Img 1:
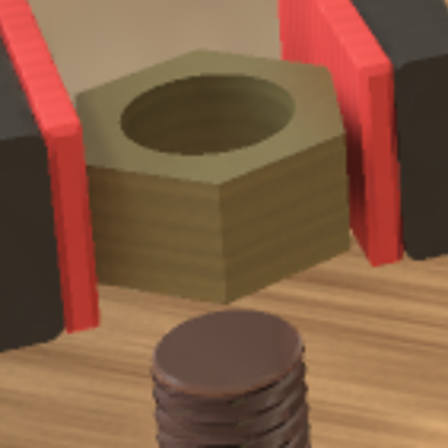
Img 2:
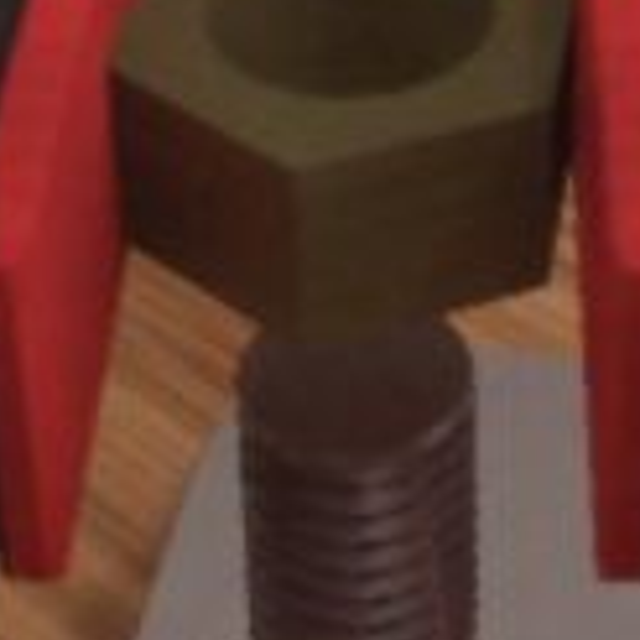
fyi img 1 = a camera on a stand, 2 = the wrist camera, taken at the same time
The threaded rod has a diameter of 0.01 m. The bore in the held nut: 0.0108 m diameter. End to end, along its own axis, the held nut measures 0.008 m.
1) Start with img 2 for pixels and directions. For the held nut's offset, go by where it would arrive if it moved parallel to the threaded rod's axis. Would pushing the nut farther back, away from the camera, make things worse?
Yes
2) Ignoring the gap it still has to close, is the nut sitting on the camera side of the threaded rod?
No
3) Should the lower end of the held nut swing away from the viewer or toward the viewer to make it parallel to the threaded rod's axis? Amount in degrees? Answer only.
0 degrees
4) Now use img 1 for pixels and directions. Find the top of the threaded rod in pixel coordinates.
[227, 346]
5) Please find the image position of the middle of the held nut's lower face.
[216, 233]
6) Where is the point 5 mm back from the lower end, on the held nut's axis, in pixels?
[211, 163]
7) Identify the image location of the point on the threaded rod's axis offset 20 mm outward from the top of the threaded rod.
[205, 69]
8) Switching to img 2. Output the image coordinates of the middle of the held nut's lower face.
[357, 186]
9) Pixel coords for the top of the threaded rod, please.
[355, 368]
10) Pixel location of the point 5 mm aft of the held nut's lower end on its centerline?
[353, 82]
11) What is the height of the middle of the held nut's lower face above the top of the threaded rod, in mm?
8.8
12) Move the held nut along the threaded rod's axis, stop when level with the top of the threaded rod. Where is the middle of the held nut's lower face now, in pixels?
[362, 356]
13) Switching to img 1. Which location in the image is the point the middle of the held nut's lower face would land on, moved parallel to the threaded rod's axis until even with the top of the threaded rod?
[225, 352]
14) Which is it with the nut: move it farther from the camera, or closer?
Move it farther from the camera, 0.7 mm.
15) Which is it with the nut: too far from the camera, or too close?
Too close to the camera, 0.7 mm.
